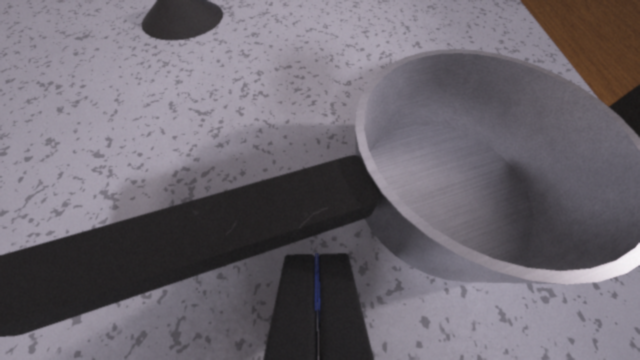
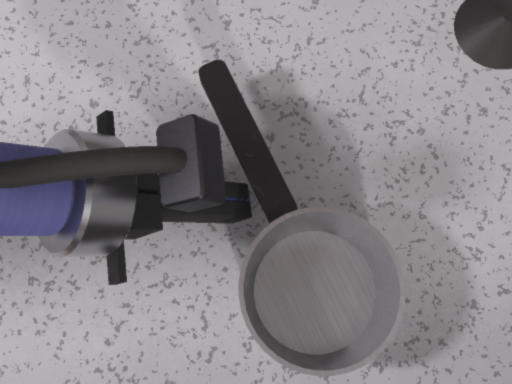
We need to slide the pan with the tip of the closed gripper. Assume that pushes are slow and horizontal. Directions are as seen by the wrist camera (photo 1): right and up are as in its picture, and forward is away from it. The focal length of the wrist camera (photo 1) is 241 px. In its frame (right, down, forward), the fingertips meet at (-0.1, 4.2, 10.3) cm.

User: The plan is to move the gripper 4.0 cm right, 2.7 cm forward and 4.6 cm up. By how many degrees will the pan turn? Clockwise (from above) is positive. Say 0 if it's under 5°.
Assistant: 24
